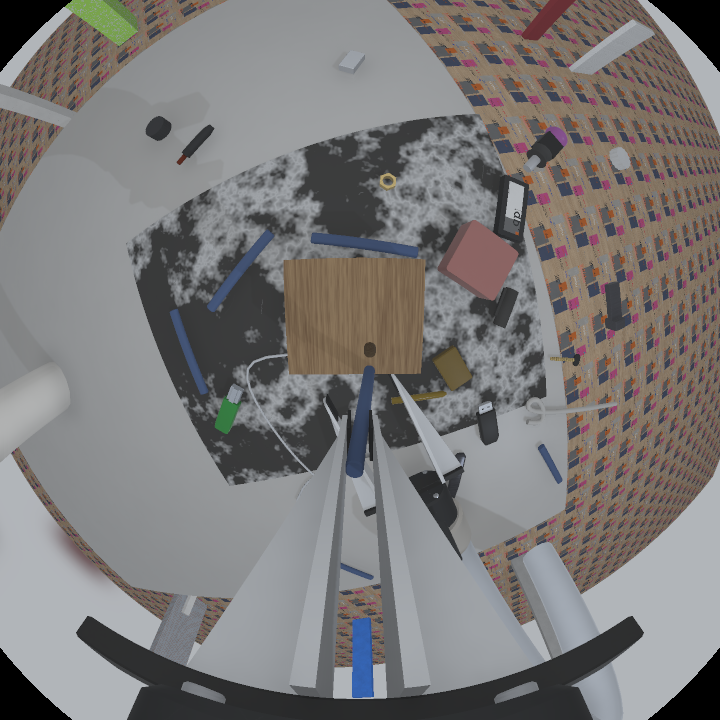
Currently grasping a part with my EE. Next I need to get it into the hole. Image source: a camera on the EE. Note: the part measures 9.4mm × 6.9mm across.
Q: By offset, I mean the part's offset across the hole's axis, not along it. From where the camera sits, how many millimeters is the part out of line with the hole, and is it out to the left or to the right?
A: 2.2 mm, to the left
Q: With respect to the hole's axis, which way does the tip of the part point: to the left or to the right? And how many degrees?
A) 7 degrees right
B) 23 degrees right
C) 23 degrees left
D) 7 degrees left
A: A
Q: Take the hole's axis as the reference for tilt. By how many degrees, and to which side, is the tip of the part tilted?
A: 7° to the right
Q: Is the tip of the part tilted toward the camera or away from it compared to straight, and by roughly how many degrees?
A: Toward the camera, 6°
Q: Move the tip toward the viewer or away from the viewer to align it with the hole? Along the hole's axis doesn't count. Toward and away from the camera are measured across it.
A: Toward
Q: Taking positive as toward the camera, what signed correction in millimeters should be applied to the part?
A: +13.9 mm
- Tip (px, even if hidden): (369, 371)
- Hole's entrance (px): (369, 349)
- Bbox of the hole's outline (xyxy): [363, 342, 375, 357]
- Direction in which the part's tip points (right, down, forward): [0.09, -0.39, 0.92]
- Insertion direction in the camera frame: [-0.01, -0.29, 0.96]
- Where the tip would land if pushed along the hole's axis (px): (369, 371)
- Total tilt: 9 degrees
